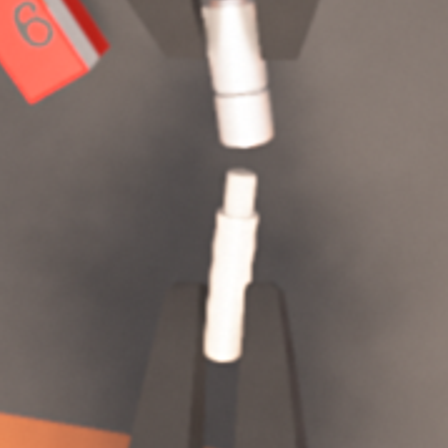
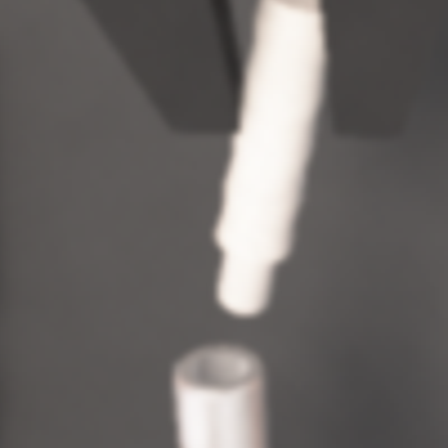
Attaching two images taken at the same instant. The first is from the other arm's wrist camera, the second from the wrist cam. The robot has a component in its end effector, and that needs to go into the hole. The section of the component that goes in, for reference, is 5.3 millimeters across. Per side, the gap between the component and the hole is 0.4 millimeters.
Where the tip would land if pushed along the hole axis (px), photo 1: (237,135)
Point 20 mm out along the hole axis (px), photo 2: (208,203)
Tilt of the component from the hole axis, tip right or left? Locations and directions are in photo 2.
Left
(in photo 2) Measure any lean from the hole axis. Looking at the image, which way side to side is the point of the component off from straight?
Left
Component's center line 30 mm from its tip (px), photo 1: (225,319)
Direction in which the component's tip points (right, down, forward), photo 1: [0.14, -0.95, -0.26]
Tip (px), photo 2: (243,298)
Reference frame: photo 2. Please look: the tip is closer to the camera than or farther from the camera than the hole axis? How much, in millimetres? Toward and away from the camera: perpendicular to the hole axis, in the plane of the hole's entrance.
Farther, 1.8 mm
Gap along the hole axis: 7.5 mm
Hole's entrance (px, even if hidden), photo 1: (247,138)
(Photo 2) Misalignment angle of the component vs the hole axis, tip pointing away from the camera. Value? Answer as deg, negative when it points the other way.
7.9
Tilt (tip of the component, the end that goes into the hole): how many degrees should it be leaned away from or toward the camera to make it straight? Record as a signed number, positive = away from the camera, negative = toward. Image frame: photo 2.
-7.9°
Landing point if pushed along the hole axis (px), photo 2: (246,357)
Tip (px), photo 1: (242,173)
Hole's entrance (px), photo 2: (219,368)
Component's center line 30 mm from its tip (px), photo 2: (290,56)
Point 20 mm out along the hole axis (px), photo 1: (260,238)
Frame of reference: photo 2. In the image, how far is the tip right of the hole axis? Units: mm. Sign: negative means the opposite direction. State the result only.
2.9
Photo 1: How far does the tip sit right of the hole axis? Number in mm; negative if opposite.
-1.9
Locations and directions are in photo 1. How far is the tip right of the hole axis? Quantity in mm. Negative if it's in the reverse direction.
-1.9
